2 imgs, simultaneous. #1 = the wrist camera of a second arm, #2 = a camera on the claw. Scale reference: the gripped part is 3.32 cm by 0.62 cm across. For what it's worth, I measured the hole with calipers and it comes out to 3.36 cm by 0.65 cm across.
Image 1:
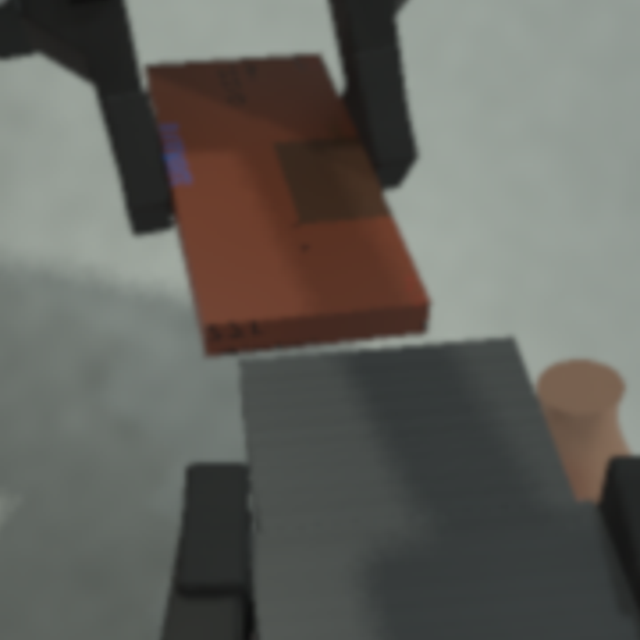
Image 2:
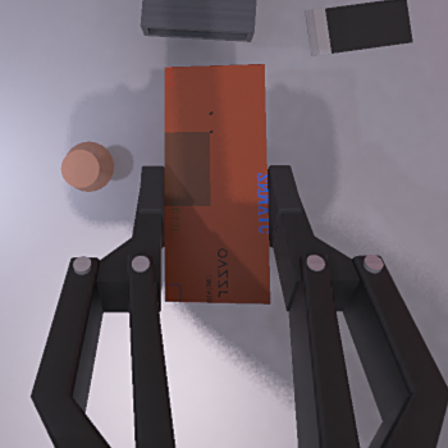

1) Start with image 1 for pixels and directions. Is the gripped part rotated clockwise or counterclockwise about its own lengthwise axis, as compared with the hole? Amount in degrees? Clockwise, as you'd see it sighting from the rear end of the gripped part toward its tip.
counterclockwise, 3 deg
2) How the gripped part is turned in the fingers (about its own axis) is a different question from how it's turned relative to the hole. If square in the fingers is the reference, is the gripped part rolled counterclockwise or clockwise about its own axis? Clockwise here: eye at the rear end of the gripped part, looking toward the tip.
counterclockwise
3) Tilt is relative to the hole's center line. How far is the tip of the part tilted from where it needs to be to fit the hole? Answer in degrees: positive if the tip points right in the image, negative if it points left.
+5°
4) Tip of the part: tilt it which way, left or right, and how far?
5° to the left
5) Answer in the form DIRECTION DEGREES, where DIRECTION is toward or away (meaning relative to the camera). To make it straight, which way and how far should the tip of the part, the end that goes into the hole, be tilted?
toward 2
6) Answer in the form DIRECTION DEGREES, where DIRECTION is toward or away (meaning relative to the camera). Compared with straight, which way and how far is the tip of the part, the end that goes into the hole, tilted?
away 2
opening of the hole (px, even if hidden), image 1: [376, 377]
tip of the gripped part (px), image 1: [319, 330]
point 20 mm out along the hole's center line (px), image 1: [355, 290]
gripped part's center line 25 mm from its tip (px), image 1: [286, 231]
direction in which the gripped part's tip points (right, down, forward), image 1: [0.20, 0.69, -0.70]
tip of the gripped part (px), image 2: [214, 67]
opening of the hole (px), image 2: [197, 34]
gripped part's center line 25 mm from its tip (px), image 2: [214, 141]
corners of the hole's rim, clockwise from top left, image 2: [147, 28], [247, 33], [245, 39], [149, 34]
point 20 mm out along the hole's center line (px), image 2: [192, 91]
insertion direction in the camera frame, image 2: [0.08, -0.99, 0.07]
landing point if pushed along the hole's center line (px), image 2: [216, 35]
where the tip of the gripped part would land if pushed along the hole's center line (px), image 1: [329, 381]
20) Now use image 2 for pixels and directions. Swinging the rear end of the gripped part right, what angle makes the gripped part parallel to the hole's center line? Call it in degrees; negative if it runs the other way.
-5
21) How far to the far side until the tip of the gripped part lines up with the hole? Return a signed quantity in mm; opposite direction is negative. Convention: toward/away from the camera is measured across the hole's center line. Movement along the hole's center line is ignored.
0.0
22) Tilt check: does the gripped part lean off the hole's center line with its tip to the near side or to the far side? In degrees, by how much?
far side, 1 deg
